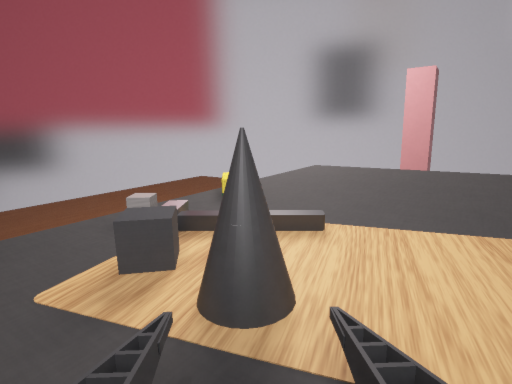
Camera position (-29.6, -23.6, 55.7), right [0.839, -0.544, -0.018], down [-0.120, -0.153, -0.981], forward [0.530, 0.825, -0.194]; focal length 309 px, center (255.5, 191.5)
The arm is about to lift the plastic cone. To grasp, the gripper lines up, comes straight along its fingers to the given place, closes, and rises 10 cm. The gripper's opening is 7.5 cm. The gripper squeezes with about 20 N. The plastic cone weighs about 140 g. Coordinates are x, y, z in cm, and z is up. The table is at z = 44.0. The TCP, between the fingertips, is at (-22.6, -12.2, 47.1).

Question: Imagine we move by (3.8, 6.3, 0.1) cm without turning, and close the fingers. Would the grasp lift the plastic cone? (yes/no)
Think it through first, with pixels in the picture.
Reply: Open fingertips: (197, 254) and (302, 251)
Their height above the table: 3.2 cm
Way in: clear.
The fingers overlap it by 3.2 cm from their tips.
Width at the pads: 5.3 cm
Once gripped, the pads press on it about 15° from head-on.
Weight: about 140 g
Center of mass: (245, 257)
The pads can hold that.
Answer: yes
